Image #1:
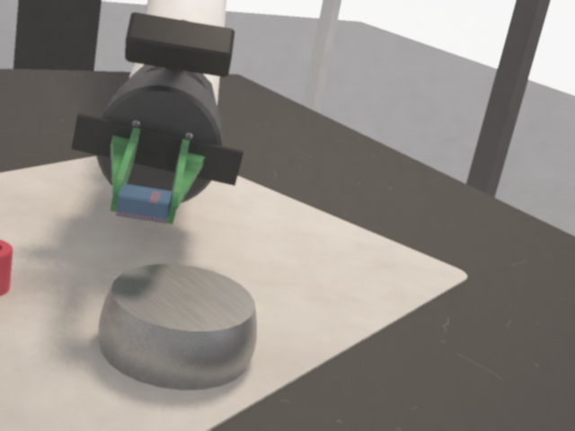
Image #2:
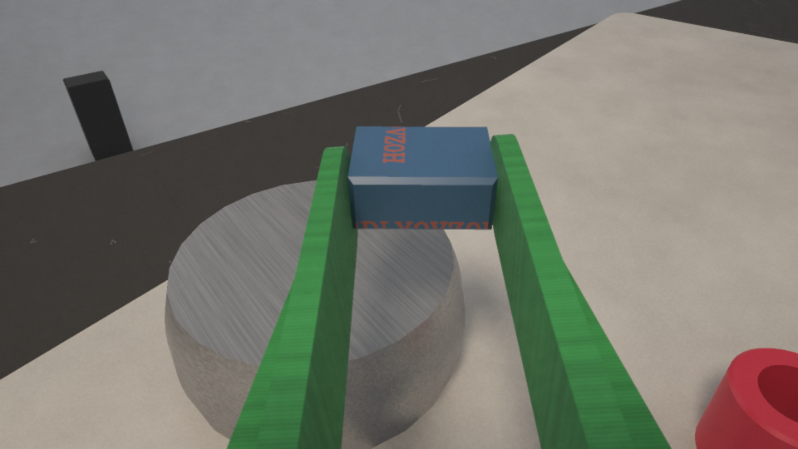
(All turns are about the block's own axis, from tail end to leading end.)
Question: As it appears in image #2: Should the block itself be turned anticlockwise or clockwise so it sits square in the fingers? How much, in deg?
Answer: 4° anticlockwise
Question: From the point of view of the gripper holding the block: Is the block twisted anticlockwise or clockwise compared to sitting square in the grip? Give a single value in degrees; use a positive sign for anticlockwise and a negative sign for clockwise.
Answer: -4
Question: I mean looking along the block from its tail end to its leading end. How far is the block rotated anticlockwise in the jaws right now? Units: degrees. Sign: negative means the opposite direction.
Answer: -4
